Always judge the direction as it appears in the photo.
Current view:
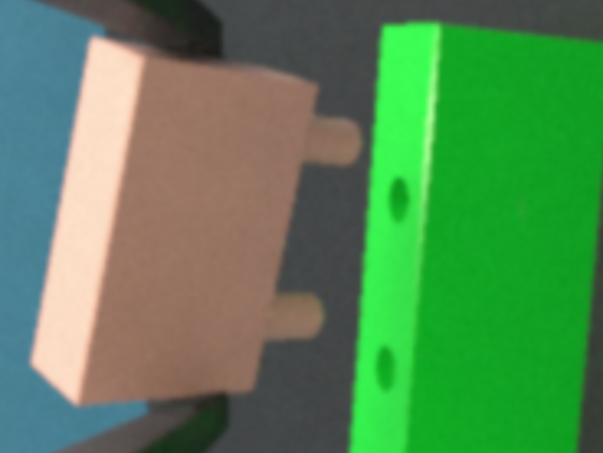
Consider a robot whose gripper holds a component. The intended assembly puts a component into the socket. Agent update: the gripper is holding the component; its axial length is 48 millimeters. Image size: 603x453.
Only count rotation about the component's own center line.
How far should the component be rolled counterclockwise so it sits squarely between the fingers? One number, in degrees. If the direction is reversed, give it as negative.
16.9

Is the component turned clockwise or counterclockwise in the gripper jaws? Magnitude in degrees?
16.9° clockwise
